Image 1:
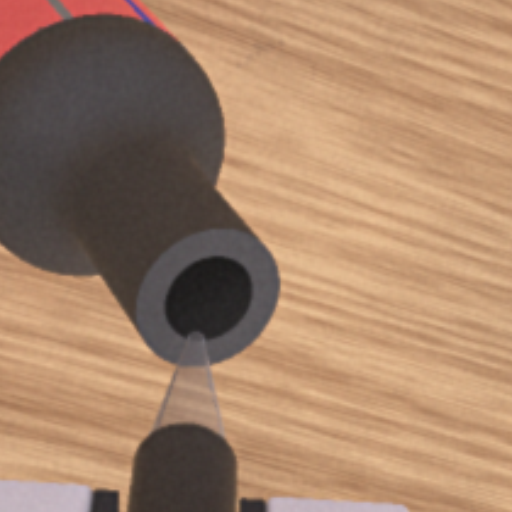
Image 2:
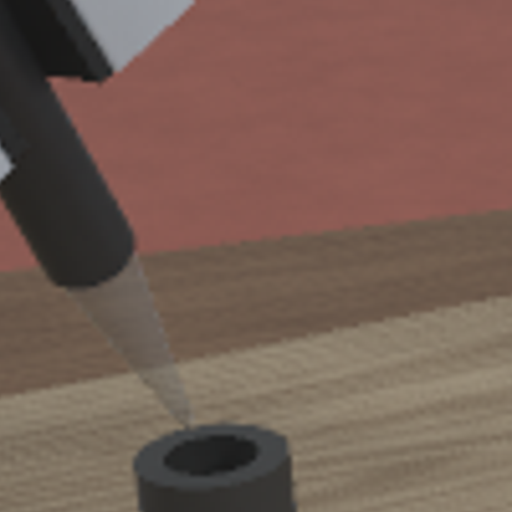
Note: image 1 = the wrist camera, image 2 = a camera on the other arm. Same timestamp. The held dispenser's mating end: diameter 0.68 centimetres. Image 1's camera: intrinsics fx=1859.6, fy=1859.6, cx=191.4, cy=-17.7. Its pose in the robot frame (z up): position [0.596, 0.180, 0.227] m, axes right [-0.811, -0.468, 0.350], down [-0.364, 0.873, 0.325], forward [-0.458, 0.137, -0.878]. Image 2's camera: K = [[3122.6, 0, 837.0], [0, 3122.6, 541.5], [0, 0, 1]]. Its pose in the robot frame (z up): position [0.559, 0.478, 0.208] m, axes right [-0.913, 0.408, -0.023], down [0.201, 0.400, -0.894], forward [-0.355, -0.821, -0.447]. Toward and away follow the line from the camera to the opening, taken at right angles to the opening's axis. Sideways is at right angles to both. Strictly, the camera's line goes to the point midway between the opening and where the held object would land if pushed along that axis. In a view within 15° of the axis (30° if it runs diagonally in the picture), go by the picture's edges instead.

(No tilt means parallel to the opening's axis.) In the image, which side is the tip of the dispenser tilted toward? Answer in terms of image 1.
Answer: Right
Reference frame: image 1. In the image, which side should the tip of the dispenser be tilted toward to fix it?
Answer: Left
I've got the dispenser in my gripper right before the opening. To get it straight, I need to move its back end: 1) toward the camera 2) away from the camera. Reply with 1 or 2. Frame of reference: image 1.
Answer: 2
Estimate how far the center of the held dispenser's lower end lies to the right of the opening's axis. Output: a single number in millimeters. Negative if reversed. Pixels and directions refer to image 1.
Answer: -3
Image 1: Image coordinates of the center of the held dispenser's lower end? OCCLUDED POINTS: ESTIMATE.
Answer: [196, 338]
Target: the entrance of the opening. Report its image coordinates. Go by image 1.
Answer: [209, 298]
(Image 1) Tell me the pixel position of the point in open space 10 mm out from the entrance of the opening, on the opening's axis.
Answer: [252, 355]
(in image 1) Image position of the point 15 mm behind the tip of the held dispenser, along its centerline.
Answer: [187, 436]
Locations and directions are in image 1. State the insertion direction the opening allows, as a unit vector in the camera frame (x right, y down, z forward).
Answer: [-0.35, -0.33, 0.88]
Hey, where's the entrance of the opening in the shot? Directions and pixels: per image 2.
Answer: [211, 455]
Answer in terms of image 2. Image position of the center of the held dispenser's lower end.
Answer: [187, 421]
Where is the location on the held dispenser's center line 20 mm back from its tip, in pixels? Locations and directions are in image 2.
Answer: [87, 249]
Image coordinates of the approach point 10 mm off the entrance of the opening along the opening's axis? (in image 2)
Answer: [198, 350]
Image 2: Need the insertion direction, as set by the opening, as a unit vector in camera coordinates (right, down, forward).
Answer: [0.02, 0.89, 0.45]
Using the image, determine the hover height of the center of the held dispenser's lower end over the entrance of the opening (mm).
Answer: 5 mm
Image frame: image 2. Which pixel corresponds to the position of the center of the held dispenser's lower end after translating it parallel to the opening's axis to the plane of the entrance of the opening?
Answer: [193, 469]
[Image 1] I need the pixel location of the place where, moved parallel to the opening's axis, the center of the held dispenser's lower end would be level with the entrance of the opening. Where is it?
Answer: [177, 312]
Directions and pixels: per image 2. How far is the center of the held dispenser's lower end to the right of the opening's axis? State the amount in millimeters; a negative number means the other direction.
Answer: -2
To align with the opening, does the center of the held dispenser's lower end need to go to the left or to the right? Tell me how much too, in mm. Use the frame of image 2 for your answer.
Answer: Right, 2 mm
